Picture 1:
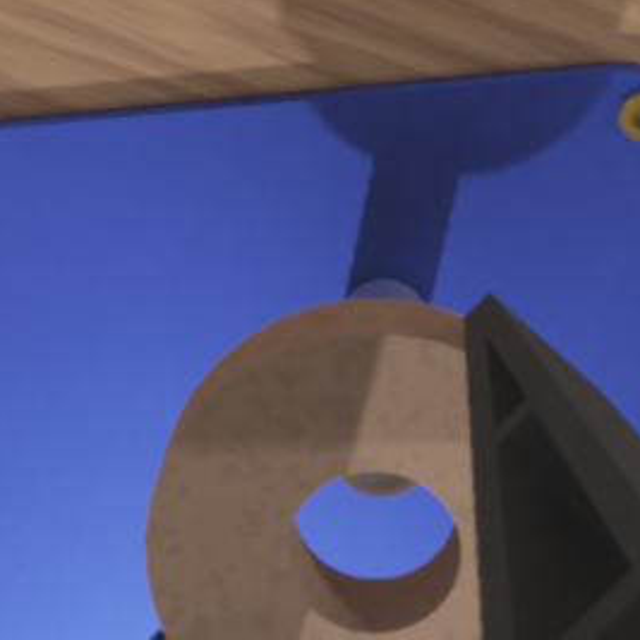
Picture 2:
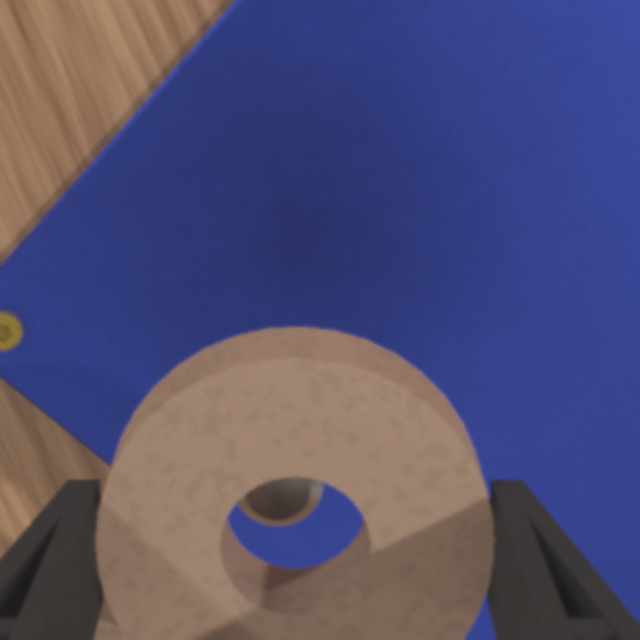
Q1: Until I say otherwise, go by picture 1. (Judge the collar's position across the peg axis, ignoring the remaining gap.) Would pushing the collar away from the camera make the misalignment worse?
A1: Yes

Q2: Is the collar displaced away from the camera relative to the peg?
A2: Yes
